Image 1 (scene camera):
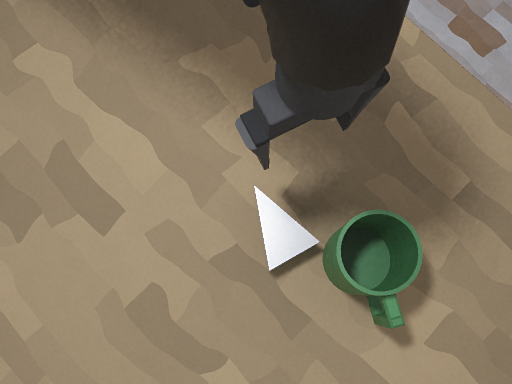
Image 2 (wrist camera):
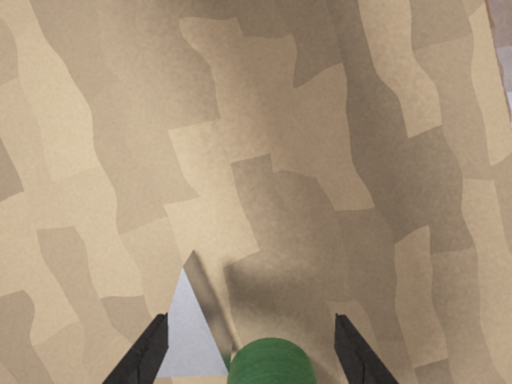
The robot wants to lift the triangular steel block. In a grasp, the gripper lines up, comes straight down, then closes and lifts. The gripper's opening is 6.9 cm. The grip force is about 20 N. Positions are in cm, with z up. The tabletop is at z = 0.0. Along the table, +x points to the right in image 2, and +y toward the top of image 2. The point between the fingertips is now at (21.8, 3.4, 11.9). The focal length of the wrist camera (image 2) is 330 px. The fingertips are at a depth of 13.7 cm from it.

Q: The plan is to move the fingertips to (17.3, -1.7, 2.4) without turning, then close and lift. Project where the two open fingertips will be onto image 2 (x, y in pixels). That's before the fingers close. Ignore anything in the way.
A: (141, 328) and (237, 328)

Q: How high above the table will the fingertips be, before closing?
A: 2.4 cm

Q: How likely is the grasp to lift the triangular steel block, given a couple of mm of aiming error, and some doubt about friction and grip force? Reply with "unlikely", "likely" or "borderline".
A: likely
